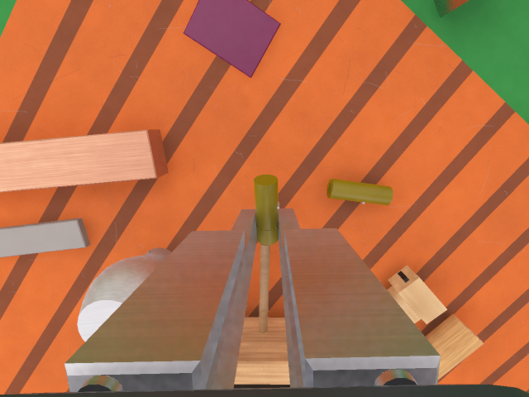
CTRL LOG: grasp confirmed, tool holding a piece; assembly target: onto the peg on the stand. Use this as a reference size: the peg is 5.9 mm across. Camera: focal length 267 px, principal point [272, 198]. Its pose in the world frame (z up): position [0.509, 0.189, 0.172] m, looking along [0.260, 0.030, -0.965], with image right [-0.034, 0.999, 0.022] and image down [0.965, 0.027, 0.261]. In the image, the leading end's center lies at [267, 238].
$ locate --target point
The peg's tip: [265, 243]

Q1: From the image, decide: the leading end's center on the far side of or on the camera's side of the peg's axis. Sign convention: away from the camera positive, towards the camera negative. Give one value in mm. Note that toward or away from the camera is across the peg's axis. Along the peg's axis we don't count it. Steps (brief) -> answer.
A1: Leading end at [267, 238], peg at [265, 243]
Gap along the axis ≈ 5.9 mm
Pushed straight on, it lands at [267, 247]
Its miss has a component of 4.0 px towards the camera
Scale that way ≈ 0.72 px/mm
Offset = 4.0 / 0.72 = 5.6 mm
Answer: -5.6

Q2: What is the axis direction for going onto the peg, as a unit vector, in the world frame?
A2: [1.00, 0.00, 0.00]

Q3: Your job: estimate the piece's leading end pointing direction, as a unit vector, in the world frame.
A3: [0.96, 0.06, -0.28]

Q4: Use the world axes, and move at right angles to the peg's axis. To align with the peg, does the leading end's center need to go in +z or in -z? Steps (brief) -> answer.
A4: Move right ≈ -1.3 mm, along [0.00, 1.00, 0.01]
Move away from the camera ≈ 5.7 mm, along [0.00, 0.01, -1.00]
z: -1.3 × 0.01 + 5.7 × -1.0 = -5.7 mm
Answer: -z

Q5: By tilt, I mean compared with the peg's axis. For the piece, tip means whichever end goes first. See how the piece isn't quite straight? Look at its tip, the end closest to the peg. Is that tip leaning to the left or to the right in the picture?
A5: Right

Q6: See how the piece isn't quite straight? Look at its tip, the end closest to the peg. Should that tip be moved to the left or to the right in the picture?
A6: Left

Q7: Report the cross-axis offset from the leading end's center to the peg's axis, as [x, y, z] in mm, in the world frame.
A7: [0.0, -1.2, -5.7]

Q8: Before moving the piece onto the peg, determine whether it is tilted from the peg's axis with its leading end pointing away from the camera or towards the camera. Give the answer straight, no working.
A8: Away

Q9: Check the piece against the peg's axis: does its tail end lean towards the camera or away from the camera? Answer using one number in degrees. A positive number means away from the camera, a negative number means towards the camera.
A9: -16

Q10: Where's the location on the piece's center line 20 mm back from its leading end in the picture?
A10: [266, 209]

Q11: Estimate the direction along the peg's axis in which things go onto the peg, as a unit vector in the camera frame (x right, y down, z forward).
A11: [-0.03, 0.97, 0.26]

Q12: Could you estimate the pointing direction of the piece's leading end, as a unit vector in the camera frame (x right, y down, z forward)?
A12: [0.02, 0.85, 0.52]

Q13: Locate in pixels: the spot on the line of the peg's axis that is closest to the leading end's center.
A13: [265, 234]
